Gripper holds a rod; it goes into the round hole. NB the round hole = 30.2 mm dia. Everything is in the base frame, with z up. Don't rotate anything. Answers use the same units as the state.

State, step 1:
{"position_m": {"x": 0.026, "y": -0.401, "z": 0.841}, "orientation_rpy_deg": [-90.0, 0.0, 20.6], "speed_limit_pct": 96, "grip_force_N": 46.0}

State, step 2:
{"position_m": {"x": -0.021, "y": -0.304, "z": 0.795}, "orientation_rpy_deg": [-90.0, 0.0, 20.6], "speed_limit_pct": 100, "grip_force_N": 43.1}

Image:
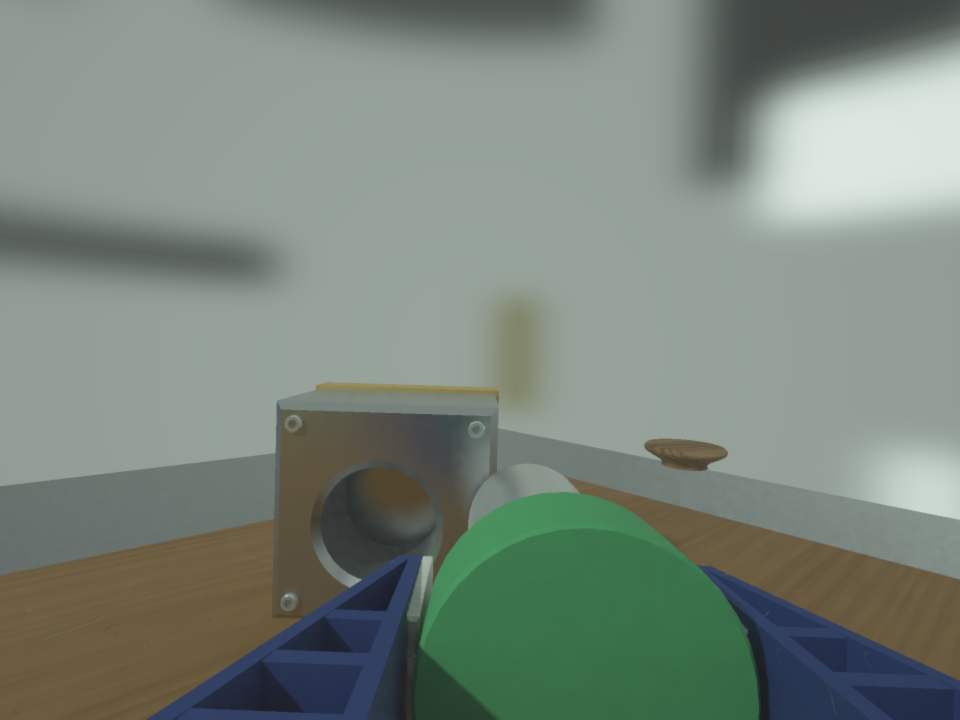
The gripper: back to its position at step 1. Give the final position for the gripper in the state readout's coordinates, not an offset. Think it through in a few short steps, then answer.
Now at {"x": -0.021, "y": -0.304, "z": 0.795}
Move by {"x": 0.047, "y": -0.097, "z": 0.046}
x: -0.021 + 0.047 = 0.026
y: -0.304 - 0.097 = -0.401
z: 0.795 + 0.046 = 0.841
Final answer: {"x": 0.026, "y": -0.401, "z": 0.841}
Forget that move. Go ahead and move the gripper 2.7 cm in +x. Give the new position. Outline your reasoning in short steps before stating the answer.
Now at {"x": -0.021, "y": -0.304, "z": 0.795}
Move by {"x": 0.027, "y": 0.000, "z": 0.000}
x: -0.021 + 0.027 = 0.006
y: -0.304 + 0.000 = -0.304
z: 0.795 + 0.000 = 0.795
Final answer: {"x": 0.006, "y": -0.304, "z": 0.795}
